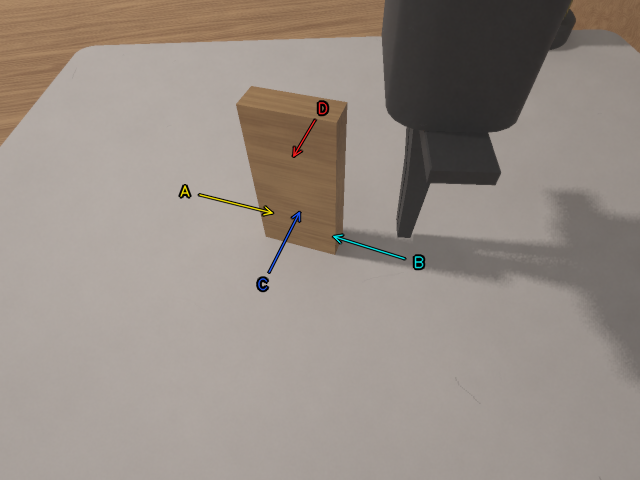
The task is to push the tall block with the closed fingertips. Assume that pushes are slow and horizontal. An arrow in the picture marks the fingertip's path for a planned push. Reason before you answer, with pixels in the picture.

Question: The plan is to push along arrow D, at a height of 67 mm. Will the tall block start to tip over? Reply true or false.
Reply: Center of mass: [298, 182]
Path: [315, 120] to [293, 156]
The push is 67 mm up, and the edge of the base is 8 mm past the center of mass.
Tipping takes table friction over about 0.1, and most tables have more.
Answer: true
